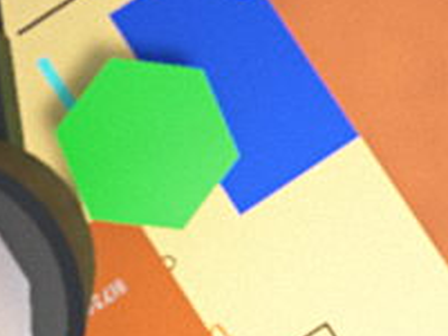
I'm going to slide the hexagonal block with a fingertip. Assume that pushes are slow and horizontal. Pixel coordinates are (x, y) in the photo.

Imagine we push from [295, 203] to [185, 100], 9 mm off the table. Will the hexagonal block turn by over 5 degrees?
Yes
